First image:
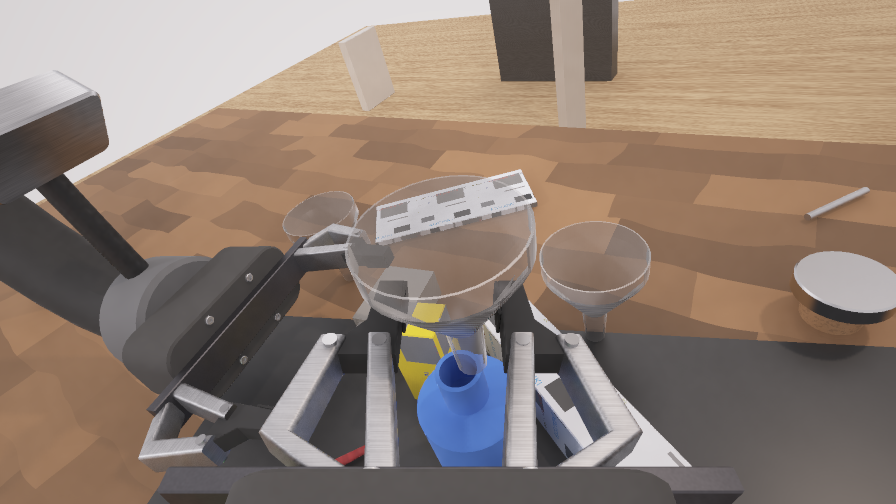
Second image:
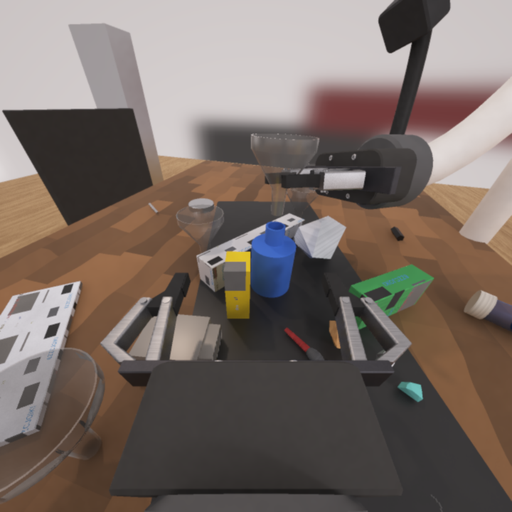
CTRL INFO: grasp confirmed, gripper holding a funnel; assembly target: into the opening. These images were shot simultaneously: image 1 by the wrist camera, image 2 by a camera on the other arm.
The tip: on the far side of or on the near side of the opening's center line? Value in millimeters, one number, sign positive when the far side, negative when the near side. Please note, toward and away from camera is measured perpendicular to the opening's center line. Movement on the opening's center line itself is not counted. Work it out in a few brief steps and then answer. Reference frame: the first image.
The first image: tip at (472, 361), opening at (457, 370)
The second image: tip at (276, 213), opening at (275, 225)
Let g be the gap along the axis, d the offset away from the first image's camera, and s the offset to the right in the first image
s ≈ 6.9 mm
In the first image it looks 0.9 mm out along the axis: 0.59 g + 0.81 d - 0.02 s = 0.9
In the second image it looks 12.7 mm out along the axis: 0.88 g - 0.3 d + 0.36 s = 12.7
Solving: g = 9.6 mm, d = -5.7 mm
Answer: -5.7

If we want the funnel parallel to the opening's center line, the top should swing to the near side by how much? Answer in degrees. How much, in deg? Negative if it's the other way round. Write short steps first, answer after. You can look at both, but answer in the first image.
Tip at (472, 361)
50 mm back along its center line: (450, 275)
If it were straight, that would be at (443, 274)
The difference has a component of 3.0 px to the near side
At about 2.02 px/mm, that's 3.0 / 2.02 = 1.5 mm
Its top leans asin(1.5 / 50) = 2° that way, so its tip points to the far side
Answer: -2

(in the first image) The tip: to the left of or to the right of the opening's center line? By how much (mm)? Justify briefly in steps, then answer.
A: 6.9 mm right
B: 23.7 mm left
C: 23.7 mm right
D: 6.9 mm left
Tip at (472, 361), opening at (457, 370)
Gap along the axis ≈ 9.6 mm
Pushed straight in, it lands at (476, 375)
Its miss has a component of 16.3 px right
Scale that way ≈ 2.37 px/mm
Offset = 16.3 / 2.37 = 6.9 mm
Answer: A
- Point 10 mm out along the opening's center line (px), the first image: (452, 356)
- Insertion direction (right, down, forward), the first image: [0.22, 0.75, 0.62]
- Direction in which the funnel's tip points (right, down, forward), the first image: [0.18, 0.75, 0.64]
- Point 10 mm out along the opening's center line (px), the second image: (276, 217)
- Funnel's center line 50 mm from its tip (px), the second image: (282, 162)
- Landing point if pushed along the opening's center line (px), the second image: (276, 222)
